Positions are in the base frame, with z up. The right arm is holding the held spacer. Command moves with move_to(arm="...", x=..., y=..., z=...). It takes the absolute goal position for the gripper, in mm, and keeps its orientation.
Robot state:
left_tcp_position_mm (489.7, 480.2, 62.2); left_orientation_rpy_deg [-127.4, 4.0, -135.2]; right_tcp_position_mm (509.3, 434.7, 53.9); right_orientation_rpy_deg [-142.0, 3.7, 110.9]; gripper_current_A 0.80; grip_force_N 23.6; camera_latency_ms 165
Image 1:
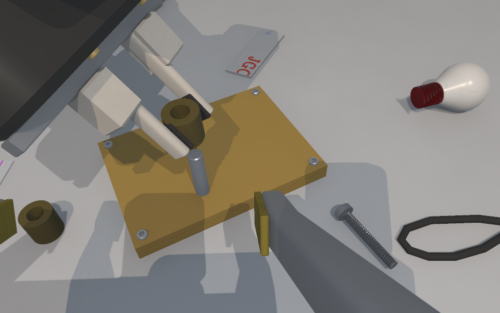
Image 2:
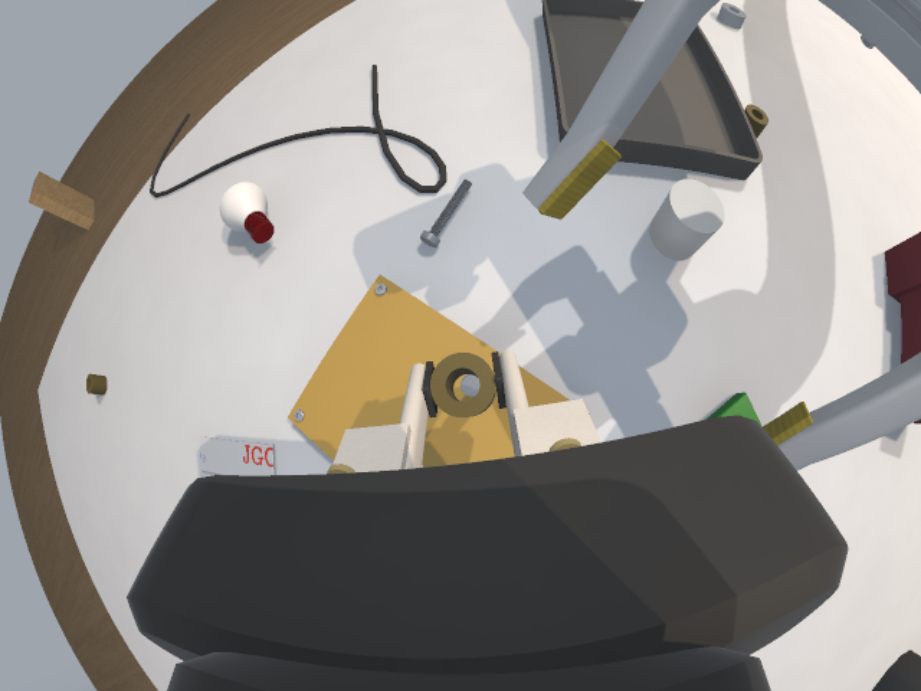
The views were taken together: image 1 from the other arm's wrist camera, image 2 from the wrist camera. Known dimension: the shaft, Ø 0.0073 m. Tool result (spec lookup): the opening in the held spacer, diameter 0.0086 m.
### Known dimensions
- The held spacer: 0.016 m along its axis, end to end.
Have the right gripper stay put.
move_to(arm="right", x=509.3, y=434.7, z=53.9)
